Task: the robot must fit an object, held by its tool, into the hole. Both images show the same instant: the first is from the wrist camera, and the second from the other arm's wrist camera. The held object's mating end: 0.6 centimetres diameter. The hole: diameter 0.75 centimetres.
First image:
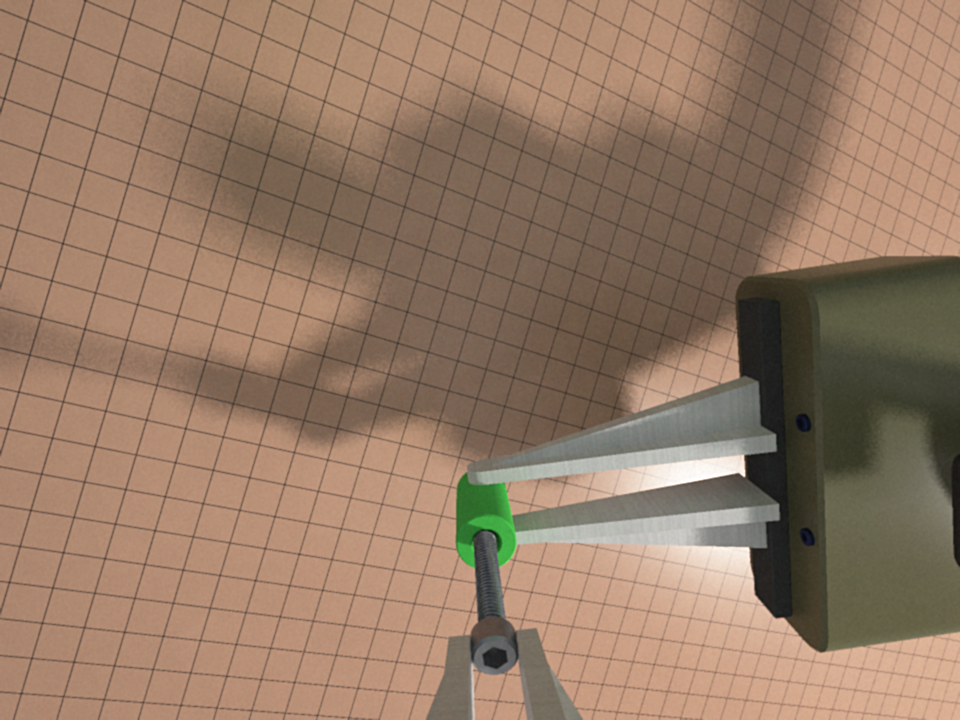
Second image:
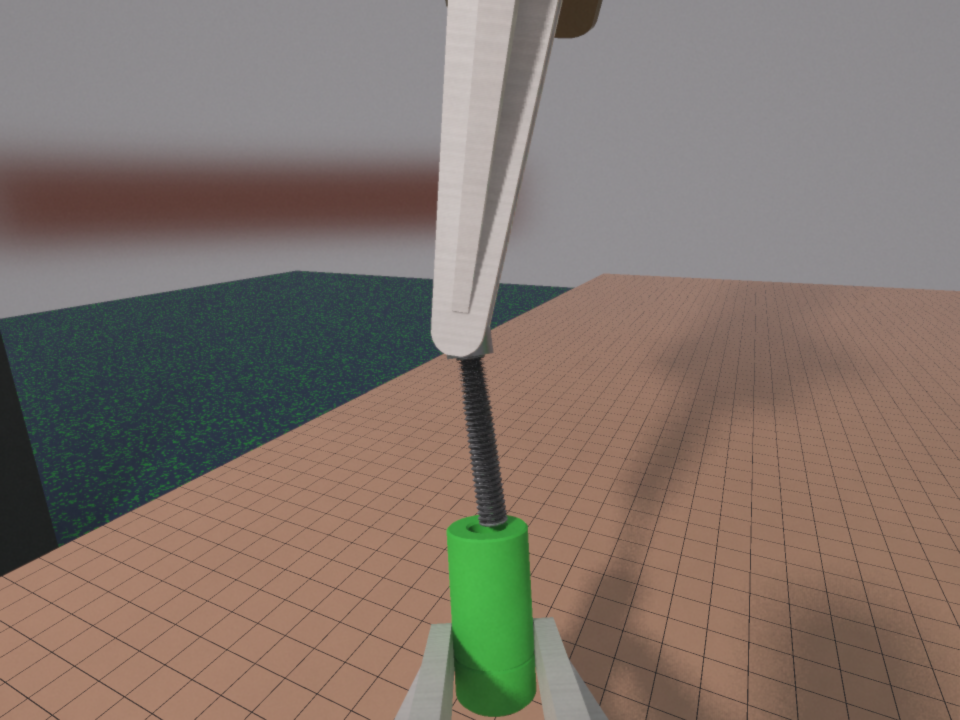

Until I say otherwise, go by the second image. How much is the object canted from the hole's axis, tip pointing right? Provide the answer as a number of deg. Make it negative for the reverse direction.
+4.7
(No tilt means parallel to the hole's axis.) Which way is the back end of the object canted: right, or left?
It's canted left.
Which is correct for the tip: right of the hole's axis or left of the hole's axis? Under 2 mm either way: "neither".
neither
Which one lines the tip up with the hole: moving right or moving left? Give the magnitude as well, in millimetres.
left, 1.3 mm
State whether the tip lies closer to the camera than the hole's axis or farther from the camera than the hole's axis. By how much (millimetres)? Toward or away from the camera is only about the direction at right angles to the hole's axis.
farther, 0.3 mm
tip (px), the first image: (484, 540)
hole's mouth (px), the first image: (486, 543)
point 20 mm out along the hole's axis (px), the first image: (490, 588)
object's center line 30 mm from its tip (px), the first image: (492, 624)
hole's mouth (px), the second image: (487, 526)
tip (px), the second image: (493, 522)
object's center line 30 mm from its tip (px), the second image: (472, 372)
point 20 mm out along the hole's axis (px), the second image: (481, 425)
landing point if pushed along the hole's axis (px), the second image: (493, 525)
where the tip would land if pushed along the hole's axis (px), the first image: (484, 538)
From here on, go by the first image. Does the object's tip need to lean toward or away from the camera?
It needs to lean away from the camera.
